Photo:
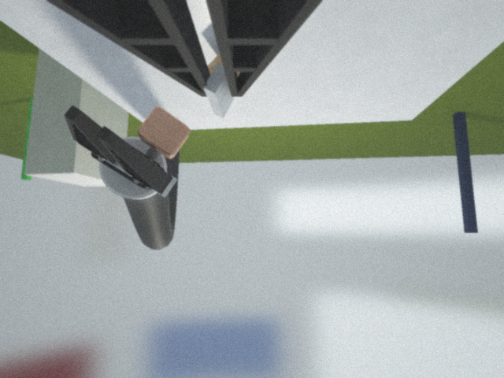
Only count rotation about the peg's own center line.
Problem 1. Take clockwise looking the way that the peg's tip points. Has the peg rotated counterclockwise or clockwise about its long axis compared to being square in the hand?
Clockwise
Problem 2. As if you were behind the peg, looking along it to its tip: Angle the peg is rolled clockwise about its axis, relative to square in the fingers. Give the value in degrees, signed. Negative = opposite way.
+28
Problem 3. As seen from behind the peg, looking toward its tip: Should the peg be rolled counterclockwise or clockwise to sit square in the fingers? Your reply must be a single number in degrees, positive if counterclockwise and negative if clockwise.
+28
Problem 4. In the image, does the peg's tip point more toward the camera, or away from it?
Away
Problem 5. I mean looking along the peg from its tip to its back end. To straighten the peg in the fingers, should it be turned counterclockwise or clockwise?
Clockwise
